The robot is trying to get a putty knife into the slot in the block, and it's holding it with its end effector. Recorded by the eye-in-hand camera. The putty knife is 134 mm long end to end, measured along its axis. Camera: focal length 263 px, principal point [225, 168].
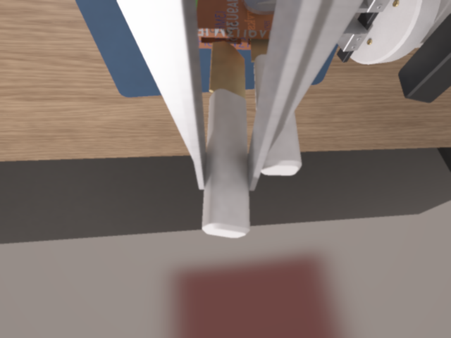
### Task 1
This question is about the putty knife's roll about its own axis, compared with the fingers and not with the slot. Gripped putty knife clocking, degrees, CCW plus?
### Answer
-29°
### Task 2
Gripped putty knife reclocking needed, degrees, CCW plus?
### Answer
+29°
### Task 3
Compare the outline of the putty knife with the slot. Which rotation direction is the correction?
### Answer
Counterclockwise
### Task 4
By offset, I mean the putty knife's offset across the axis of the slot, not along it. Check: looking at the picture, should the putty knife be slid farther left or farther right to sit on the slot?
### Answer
Farther left
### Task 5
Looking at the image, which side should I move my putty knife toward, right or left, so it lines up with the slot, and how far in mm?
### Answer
Left, 5.4 mm
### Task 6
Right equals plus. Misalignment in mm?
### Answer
5.4 mm
